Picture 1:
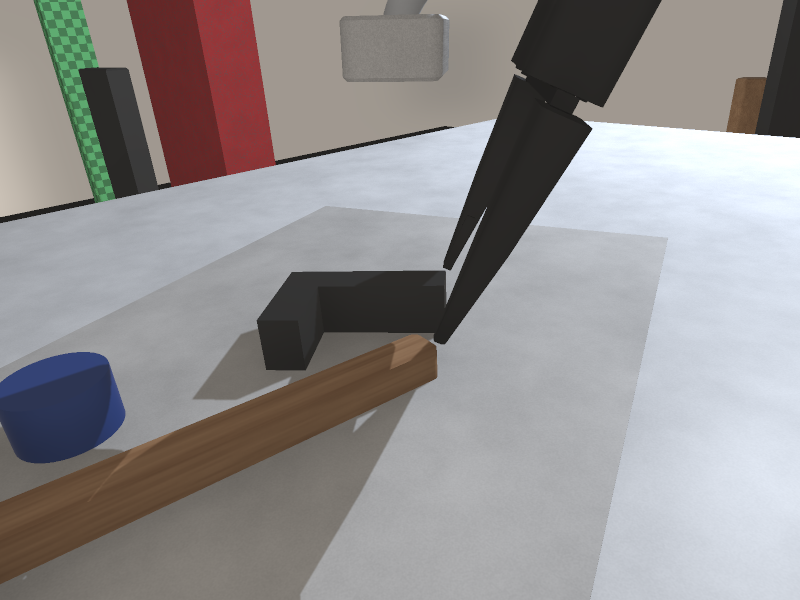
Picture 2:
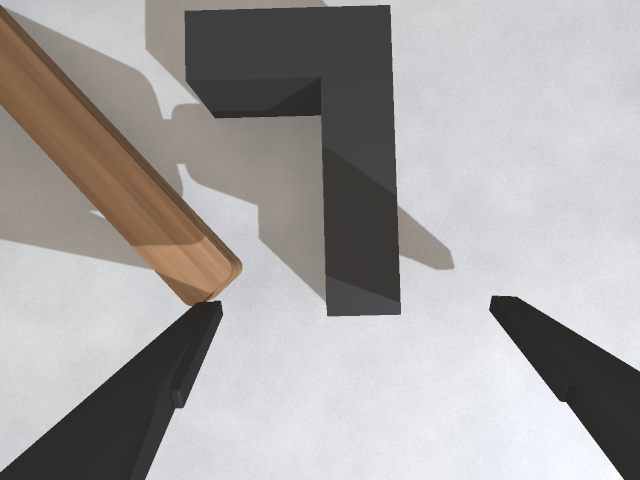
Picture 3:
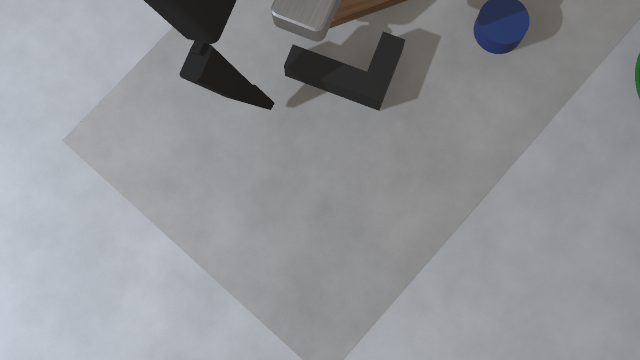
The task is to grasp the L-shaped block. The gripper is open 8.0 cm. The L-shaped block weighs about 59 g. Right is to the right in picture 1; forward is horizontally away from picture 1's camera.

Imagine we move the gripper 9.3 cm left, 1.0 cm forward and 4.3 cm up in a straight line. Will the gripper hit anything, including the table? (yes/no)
no
